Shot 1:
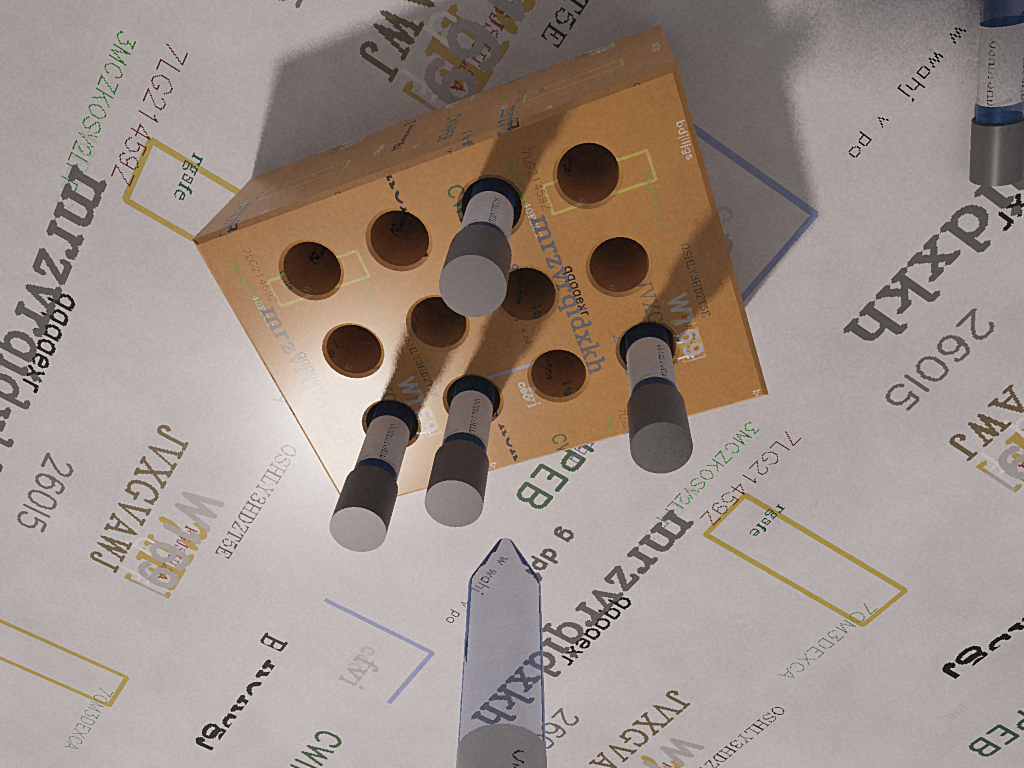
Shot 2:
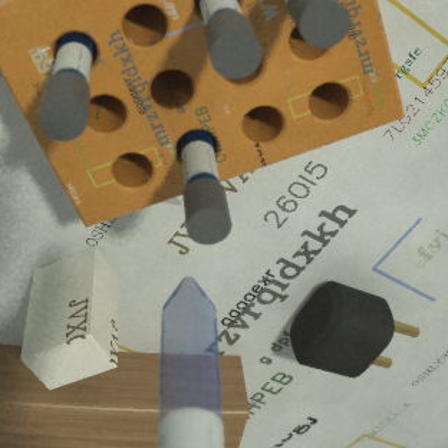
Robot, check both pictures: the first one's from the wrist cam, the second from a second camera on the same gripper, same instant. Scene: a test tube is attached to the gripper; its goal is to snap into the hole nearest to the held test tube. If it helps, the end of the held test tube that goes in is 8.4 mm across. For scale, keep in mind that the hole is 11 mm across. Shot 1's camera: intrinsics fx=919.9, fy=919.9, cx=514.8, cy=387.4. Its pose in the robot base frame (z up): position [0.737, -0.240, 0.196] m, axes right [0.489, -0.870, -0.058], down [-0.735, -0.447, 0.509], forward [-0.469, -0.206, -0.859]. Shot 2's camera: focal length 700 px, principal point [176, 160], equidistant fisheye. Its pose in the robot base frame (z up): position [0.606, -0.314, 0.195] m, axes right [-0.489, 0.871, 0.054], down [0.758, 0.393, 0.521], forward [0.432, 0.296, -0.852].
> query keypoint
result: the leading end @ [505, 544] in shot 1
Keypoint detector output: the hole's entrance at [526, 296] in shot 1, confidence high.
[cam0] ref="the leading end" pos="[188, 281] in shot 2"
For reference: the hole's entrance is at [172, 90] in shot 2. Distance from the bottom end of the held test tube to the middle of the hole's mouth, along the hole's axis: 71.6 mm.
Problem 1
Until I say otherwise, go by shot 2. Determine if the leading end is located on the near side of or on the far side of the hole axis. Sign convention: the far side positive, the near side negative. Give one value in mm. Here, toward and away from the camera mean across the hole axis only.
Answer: -0.2
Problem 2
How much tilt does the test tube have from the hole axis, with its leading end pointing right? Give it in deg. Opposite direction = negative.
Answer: 3
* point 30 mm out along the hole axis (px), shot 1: [517, 374]
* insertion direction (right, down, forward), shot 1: [0.06, -0.51, 0.86]
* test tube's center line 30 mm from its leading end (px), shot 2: [190, 428]
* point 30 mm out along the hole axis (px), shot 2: [179, 151]
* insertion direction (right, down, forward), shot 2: [-0.05, -0.52, 0.85]
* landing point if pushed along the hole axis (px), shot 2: [168, 90]
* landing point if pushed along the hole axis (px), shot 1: [530, 296]
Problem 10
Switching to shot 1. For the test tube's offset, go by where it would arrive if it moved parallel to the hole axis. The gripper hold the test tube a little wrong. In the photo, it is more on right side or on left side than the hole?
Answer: Right side
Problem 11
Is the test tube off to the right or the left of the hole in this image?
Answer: The right
